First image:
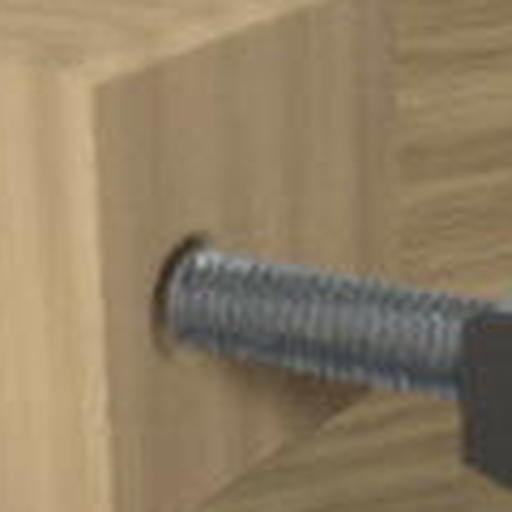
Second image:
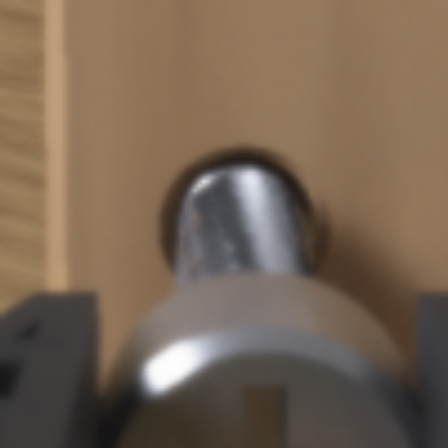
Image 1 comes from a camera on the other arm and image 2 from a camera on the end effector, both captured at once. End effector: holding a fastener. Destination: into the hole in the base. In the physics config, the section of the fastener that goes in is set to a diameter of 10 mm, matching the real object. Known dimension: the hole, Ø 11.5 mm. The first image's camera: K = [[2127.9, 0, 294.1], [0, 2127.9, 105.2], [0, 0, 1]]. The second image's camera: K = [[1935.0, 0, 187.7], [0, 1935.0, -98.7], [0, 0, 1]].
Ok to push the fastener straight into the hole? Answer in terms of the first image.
Yes. It's lined up and straight, so slide it straight in.
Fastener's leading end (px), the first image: [192, 297]
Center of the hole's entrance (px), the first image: [191, 300]
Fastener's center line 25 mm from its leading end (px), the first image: [419, 340]
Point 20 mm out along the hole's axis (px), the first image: [366, 337]
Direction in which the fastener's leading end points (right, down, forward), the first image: [-0.86, -0.12, 0.50]
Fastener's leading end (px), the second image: [241, 225]
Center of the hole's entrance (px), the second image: [244, 229]
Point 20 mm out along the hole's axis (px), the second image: [242, 326]
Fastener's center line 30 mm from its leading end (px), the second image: [254, 381]
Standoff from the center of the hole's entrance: 0.3 mm
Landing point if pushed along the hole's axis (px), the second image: [241, 223]
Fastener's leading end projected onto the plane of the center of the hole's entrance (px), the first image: [189, 296]
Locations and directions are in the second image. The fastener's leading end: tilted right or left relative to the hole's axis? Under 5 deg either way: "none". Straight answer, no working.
none
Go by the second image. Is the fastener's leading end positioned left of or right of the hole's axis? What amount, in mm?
Left, 0.2 mm
